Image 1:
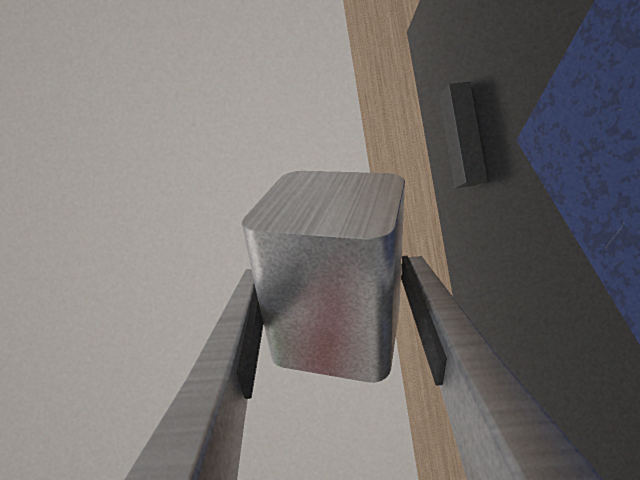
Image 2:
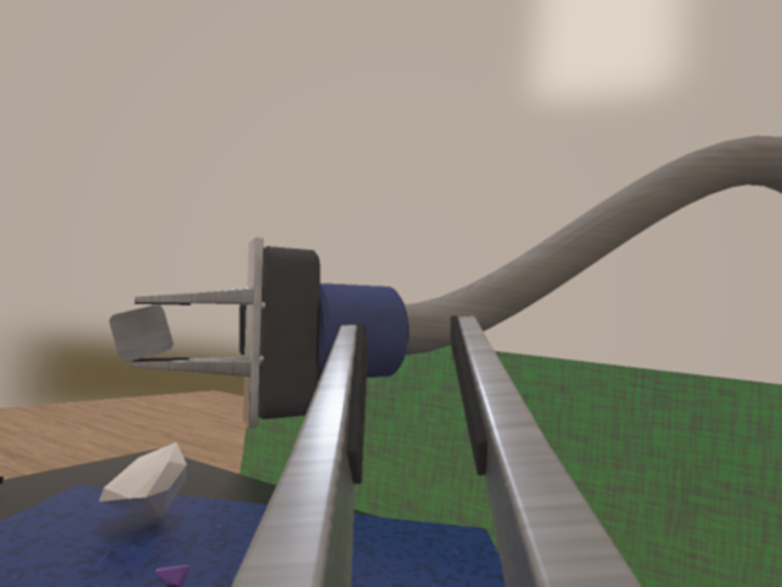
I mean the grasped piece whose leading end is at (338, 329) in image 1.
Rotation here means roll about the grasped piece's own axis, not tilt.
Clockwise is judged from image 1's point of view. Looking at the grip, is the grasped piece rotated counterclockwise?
no
